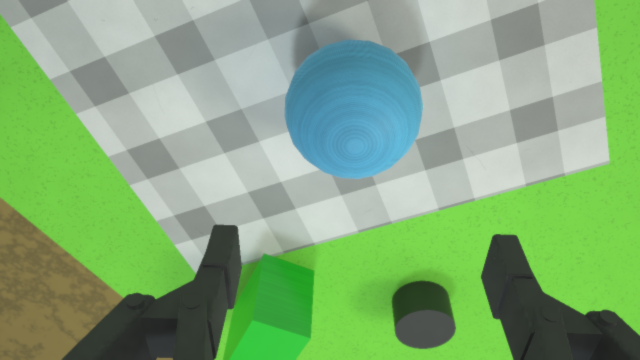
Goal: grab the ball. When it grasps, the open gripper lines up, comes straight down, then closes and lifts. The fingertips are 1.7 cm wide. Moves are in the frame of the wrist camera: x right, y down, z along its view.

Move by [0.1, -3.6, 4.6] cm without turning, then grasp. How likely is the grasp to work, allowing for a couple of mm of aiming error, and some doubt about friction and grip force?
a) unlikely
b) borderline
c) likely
a

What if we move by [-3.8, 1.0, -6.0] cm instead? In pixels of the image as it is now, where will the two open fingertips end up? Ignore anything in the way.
[16, 331] and [398, 345]

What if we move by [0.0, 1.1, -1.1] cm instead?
[234, 289] and [498, 298]

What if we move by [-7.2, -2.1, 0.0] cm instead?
[19, 184] and [264, 192]

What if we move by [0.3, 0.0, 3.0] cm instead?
[259, 237] and [468, 244]
